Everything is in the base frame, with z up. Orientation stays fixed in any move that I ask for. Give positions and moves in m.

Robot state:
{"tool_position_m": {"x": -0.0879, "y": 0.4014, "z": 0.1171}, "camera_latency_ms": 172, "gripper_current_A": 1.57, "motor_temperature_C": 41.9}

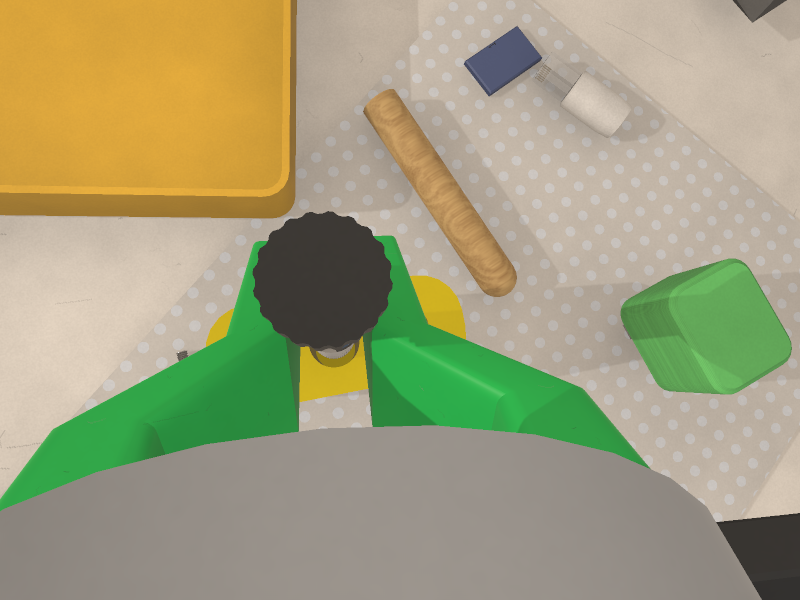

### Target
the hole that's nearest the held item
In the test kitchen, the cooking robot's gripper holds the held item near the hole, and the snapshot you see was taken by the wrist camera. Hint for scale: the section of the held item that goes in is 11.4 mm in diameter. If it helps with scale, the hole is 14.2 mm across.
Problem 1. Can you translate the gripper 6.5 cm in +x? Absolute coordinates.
{"x": -0.0229, "y": 0.4014, "z": 0.1171}

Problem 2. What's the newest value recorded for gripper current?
1.57 A
